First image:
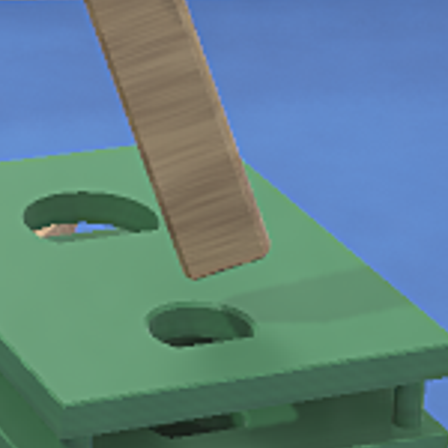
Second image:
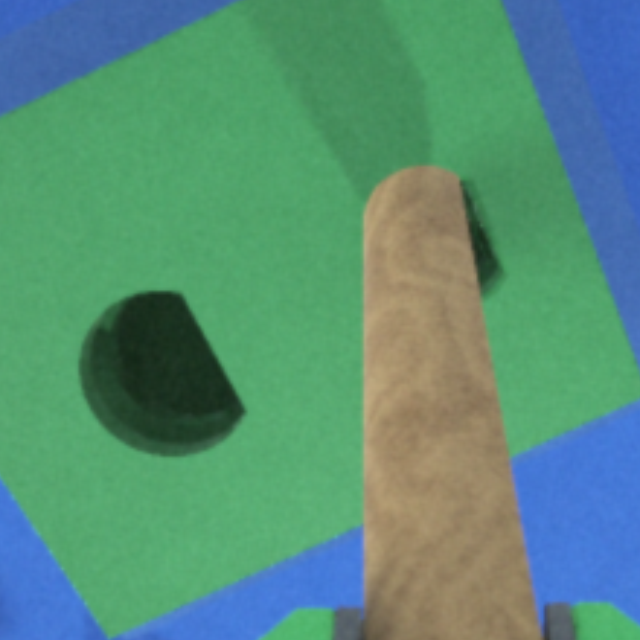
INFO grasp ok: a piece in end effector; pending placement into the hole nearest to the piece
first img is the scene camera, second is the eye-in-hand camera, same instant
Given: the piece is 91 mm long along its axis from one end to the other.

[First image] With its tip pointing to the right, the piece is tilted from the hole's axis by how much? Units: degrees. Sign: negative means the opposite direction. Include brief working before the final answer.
Tip at (227,260)
30 mm back along its center line: (169,98)
If it were straight, that would be at (241,90)
The difference has a component of 71.5 px to the left
At about 6.26 px/mm, that's 71.5 / 6.26 = 11.4 mm
Its rear end leans asin(11.4 / 30) = 22° that way, so its tip points to the right
So: 22
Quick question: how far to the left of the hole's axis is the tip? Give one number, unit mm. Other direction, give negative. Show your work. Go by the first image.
Tip at (227,260), hole at (201,325)
Gap along the axis ≈ 10.0 mm
Pushed straight in, it lands at (223,314)
Its miss has a component of 20.9 px to the right
Scale that way ≈ 6.09 px/mm
Offset = 20.9 / 6.09 = 3.4 mm
So: -3.4
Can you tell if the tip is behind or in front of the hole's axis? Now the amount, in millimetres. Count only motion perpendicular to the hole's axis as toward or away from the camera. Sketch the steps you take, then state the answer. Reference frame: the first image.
Tip at (227,260), hole at (201,325)
Gap along the axis ≈ 10.0 mm
Pushed straight in, it lands at (223,314)
Its miss has a component of 13.0 px away from the viewer
Scale that way ≈ 2.66 px/mm
Offset = 13.0 / 2.66 = 4.9 mm
So: behind, 4.9 mm
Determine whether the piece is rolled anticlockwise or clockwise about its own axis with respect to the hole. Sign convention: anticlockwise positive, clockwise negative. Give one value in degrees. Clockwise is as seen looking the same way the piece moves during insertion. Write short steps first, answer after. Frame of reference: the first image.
Across its tip, its midline runs from (187,273) to (268,247)
Matched to the hole, that would run from (191,278) to (264,241)
So it's rolled about 23° clockwise
So: -23
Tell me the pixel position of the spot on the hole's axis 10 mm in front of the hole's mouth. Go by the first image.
(205,270)
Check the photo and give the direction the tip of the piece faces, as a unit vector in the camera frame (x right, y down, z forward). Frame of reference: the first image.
[0.34, 0.87, 0.36]
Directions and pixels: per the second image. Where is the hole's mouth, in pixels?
(451,243)
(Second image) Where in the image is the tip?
(423,221)
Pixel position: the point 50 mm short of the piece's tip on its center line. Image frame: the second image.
(451,489)
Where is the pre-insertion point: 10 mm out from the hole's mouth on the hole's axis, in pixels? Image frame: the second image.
(459,251)
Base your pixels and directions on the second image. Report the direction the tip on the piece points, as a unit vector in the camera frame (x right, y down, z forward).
[-0.07, -0.66, 0.75]
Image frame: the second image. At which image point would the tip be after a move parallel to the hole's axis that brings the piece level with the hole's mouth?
(418,215)
